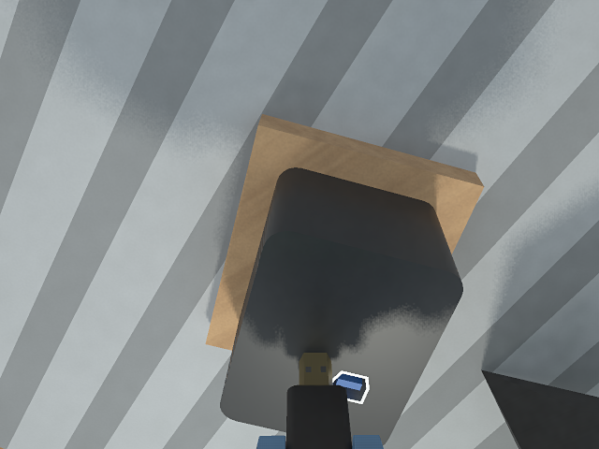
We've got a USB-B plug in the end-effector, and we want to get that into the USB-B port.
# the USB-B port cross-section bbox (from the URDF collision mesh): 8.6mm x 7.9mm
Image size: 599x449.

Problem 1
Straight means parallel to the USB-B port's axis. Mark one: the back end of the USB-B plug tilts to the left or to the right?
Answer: right
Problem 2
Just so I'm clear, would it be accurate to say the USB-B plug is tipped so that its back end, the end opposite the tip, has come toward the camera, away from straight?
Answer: No
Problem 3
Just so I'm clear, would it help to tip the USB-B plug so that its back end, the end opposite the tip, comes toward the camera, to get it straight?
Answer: Yes
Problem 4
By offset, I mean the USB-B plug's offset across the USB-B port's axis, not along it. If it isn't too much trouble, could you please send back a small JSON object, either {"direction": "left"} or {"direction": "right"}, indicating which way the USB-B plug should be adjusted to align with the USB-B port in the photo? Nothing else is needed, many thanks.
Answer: {"direction": "right"}
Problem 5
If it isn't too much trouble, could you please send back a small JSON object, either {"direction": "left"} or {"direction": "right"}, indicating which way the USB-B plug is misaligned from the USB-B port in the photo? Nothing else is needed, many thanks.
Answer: {"direction": "left"}
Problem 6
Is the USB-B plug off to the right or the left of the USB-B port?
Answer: It's off to the left.
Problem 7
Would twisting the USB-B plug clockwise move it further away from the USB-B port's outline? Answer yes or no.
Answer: No
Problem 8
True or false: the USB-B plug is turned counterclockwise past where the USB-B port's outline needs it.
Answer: True
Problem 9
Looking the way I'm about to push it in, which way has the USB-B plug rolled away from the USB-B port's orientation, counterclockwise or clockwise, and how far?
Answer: Counterclockwise, 15°.
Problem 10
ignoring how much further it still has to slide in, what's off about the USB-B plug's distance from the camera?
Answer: it's too close
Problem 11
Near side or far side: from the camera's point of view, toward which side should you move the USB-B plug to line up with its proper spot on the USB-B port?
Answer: Far side
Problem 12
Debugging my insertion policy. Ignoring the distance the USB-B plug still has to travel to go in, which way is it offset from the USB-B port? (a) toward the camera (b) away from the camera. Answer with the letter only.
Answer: a
